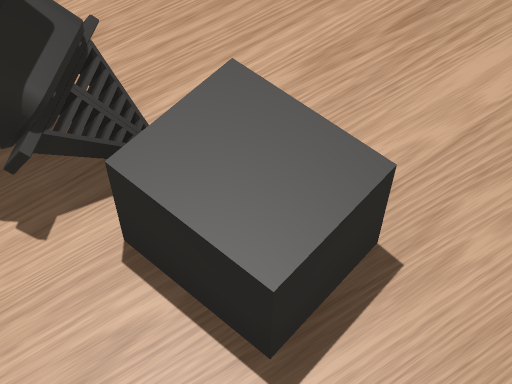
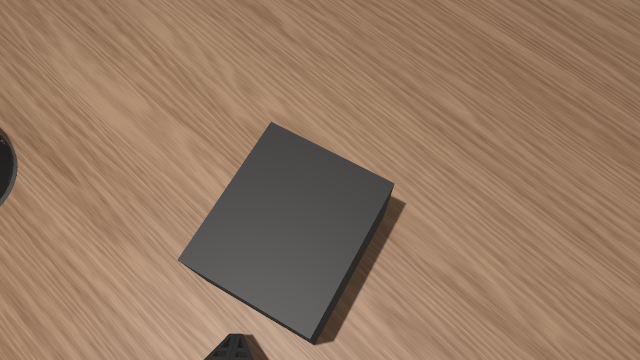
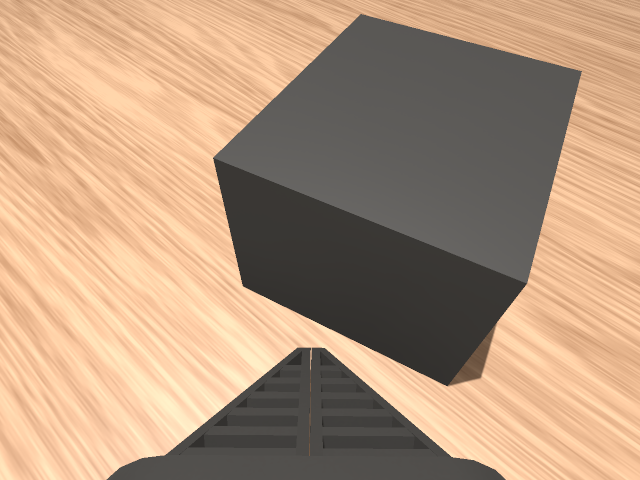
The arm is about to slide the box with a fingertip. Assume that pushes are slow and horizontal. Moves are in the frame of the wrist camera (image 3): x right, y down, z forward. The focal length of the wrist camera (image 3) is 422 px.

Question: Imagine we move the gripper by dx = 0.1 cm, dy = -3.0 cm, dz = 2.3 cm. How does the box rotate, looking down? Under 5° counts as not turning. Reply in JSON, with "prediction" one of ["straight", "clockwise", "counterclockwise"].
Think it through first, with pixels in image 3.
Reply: The push goes from [310, 366] to [314, 265].
In image 3, it goes mostly up.
The center of mass is at [400, 186]. Projected to the push's height, it's at [393, 217].
The push's line passes left of the center of mass.
Pushing up, left of the center of mass, turns it clockwise.
Answer: {"prediction": "clockwise"}
